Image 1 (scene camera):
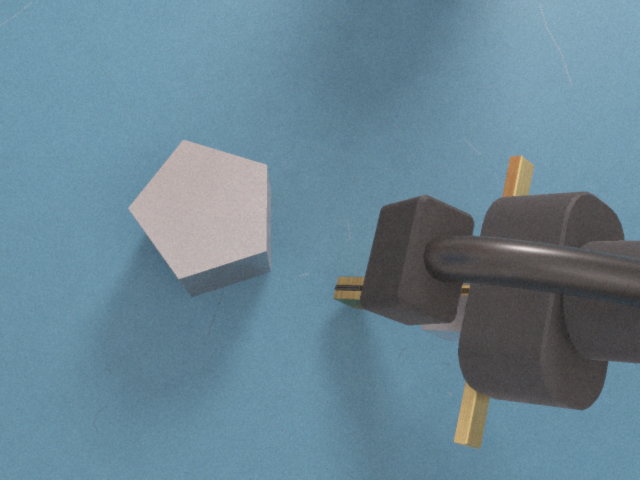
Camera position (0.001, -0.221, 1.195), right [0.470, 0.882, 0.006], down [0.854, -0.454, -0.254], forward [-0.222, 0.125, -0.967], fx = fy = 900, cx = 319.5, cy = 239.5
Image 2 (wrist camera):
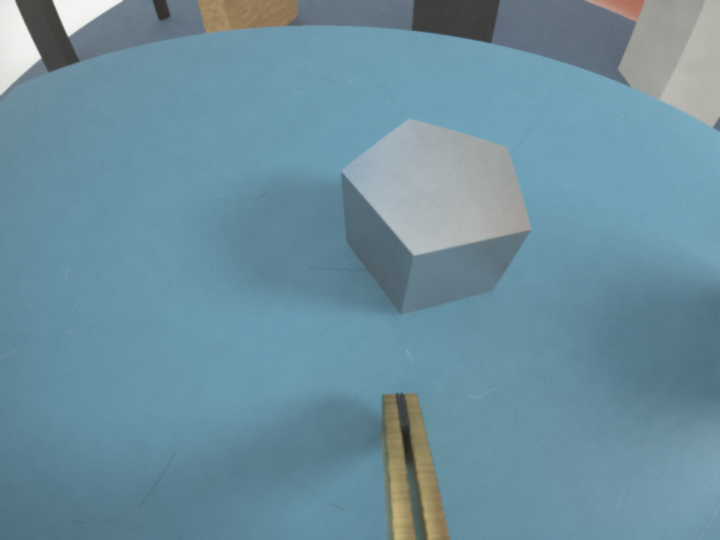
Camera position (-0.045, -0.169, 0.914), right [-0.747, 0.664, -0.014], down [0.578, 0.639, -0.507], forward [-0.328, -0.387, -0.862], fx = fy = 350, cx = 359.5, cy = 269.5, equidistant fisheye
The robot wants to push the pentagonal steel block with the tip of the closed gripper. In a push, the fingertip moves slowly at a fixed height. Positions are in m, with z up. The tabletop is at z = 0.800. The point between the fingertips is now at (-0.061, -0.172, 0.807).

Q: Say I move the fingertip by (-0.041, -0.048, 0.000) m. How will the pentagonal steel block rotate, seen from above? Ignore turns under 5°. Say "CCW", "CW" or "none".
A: CW
